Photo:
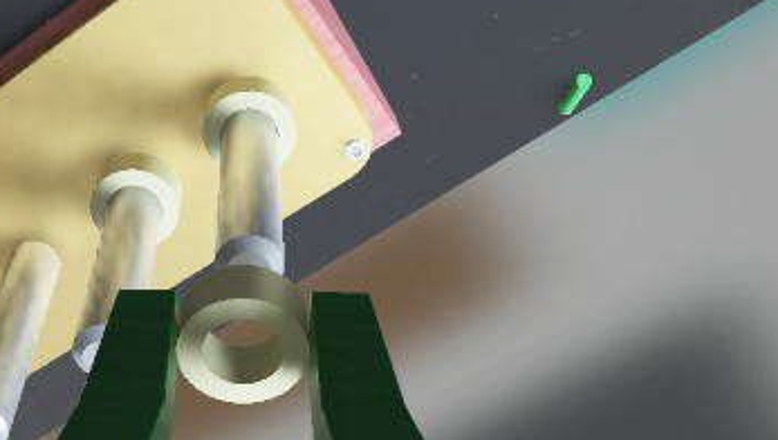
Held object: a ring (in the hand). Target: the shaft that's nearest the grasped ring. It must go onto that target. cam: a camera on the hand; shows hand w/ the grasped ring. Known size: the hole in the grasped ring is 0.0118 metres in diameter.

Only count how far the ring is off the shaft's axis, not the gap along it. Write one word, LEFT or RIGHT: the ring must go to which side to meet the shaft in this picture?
RIGHT
